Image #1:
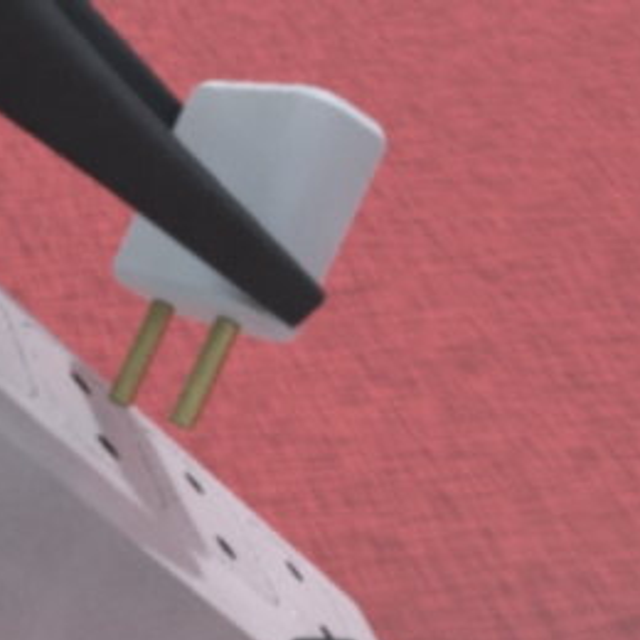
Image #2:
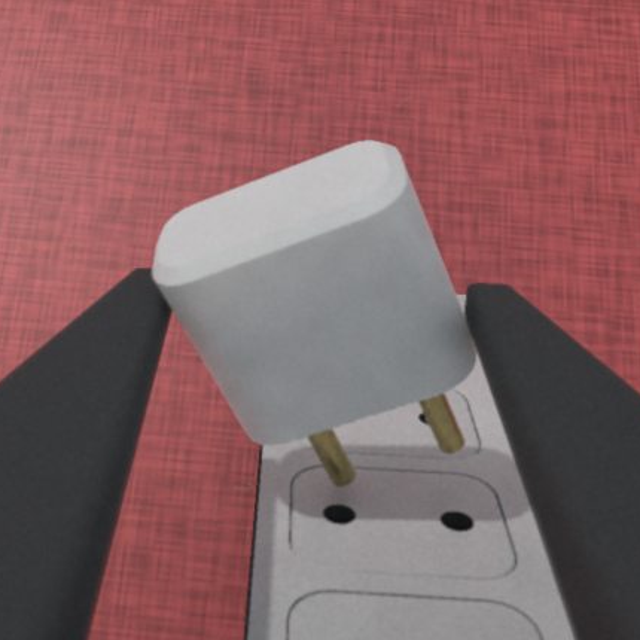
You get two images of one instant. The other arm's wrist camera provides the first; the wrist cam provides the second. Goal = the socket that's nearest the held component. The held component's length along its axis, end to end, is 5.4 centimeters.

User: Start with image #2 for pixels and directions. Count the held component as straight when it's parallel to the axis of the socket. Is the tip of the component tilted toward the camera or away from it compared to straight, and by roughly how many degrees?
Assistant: Away from the camera, 17°

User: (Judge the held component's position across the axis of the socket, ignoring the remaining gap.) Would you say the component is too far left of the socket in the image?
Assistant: Yes

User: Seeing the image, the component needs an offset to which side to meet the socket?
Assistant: The right

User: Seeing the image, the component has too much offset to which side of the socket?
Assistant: The left

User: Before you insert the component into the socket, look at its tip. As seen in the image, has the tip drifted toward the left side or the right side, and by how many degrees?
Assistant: The right side, 23 degrees

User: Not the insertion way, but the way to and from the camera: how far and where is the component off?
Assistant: 7 mm too far from the camera

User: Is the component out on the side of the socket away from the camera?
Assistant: Yes
